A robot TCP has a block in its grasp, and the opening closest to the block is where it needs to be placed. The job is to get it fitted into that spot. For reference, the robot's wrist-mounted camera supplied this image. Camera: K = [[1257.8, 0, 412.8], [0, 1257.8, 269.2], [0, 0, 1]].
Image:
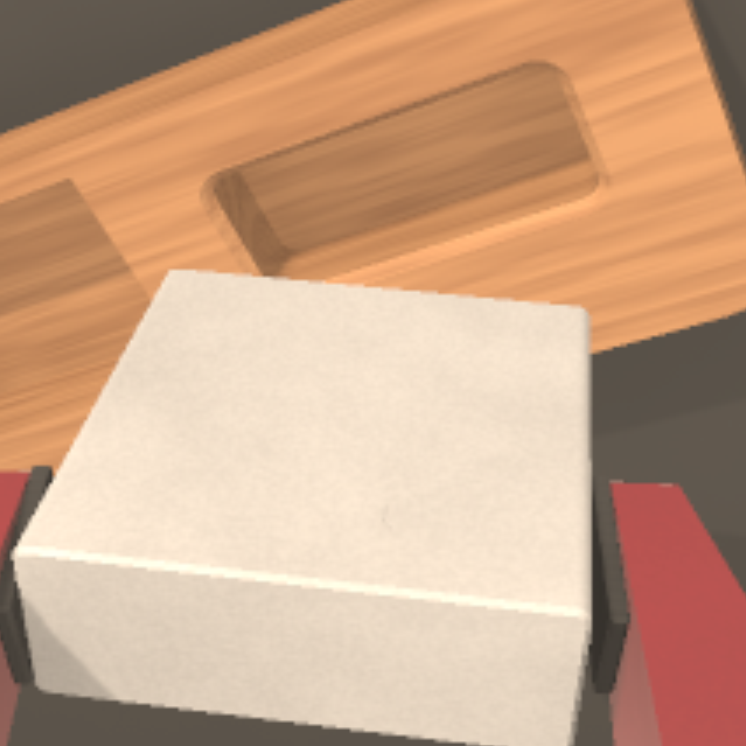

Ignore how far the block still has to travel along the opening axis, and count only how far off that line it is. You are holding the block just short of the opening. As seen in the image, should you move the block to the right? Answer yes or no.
No
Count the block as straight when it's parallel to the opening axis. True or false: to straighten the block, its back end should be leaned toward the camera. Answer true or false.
false
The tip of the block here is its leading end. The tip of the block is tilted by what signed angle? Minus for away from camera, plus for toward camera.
-3.8°
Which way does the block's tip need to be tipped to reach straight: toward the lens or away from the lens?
Toward the lens, by 3.8°.
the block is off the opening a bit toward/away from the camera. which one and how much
away, 1.3 mm
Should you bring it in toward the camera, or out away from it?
In toward the camera
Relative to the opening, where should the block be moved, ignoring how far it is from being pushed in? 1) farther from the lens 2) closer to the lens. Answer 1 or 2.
2
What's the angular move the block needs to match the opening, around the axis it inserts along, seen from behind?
25.8 degrees counterclockwise
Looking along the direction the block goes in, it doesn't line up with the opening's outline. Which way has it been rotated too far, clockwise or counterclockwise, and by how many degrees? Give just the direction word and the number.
clockwise 25.8
